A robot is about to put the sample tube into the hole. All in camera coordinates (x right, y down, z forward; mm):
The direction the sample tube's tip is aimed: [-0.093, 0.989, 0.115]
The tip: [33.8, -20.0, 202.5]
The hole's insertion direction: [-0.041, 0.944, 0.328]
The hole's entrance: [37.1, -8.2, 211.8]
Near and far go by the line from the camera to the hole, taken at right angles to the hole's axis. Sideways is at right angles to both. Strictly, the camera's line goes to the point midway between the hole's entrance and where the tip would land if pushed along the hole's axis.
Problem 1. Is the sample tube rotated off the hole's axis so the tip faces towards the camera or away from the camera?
towards
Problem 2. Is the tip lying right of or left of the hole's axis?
left
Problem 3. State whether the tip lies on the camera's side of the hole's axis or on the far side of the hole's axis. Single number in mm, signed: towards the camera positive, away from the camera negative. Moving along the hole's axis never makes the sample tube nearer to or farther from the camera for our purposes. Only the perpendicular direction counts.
5.5
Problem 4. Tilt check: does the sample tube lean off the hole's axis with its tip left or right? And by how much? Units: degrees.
1° left
